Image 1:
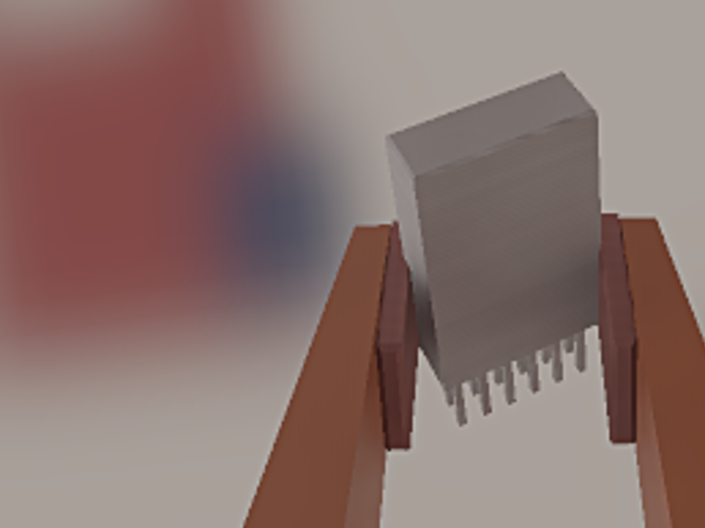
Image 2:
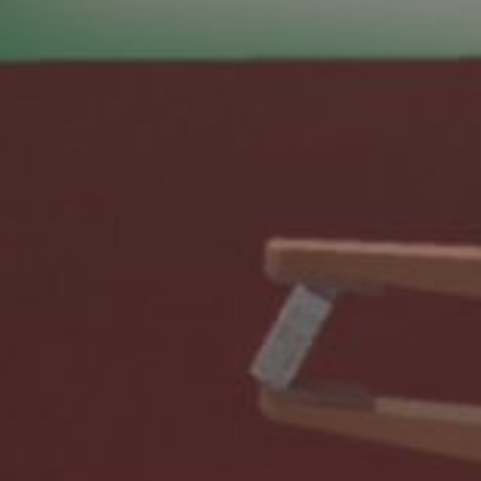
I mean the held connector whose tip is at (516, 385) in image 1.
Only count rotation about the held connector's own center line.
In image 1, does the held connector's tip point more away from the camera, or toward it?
Away

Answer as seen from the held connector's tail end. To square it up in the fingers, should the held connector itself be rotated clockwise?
Yes

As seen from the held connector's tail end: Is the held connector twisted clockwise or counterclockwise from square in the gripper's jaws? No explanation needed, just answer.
Counterclockwise
